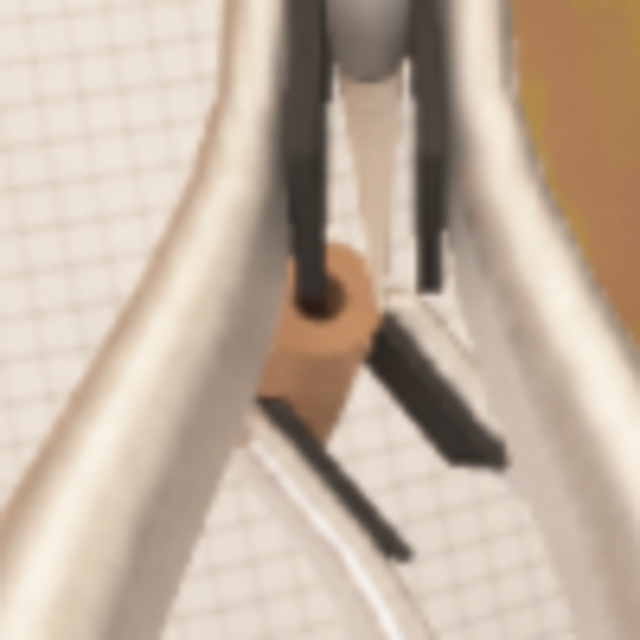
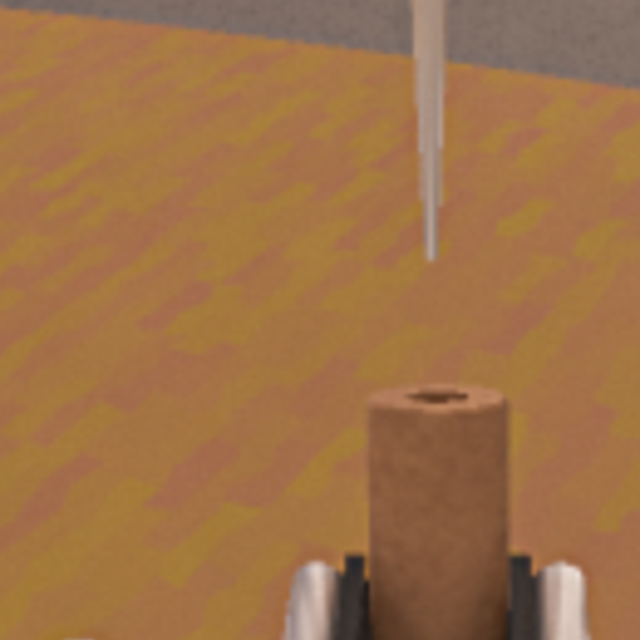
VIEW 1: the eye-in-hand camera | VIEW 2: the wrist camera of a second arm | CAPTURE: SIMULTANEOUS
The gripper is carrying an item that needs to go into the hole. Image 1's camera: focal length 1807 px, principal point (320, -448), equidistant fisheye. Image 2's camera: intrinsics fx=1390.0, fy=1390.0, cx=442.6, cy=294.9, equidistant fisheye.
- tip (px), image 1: (380, 306)
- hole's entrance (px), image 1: (319, 296)
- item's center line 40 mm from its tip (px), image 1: (371, 86)
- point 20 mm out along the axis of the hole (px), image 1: (337, 231)
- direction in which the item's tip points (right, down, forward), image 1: [0.05, 0.76, 0.65]
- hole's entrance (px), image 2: (437, 396)
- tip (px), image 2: (431, 259)
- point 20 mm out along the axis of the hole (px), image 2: (436, 185)
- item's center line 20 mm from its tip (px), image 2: (430, 39)
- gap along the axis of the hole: 13.7 mm
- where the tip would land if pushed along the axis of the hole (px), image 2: (432, 411)
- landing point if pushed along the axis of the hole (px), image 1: (365, 346)

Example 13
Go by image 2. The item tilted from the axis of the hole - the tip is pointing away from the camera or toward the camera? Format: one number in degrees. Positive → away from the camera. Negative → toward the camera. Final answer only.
-11

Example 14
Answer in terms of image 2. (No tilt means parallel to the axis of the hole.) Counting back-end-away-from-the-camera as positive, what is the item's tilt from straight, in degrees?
11 degrees

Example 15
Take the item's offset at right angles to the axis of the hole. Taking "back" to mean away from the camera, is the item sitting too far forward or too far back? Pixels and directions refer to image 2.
too far forward

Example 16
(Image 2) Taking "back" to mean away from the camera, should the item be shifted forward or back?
back
